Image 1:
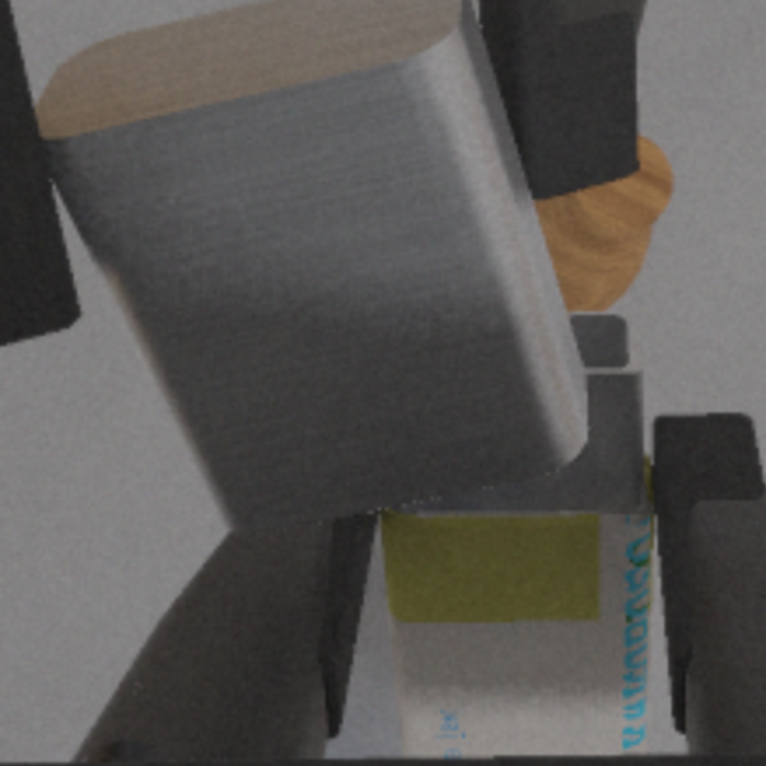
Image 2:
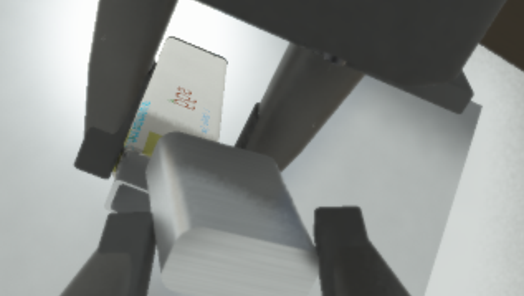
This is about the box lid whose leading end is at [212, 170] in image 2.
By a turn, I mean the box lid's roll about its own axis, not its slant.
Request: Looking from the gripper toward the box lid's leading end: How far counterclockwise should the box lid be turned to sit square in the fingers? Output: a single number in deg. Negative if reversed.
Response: 25
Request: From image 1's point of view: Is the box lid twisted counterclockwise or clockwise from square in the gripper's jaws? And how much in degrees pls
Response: Clockwise, 25 degrees
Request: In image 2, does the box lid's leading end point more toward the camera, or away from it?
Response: Away
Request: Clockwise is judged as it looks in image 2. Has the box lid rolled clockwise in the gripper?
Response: Yes
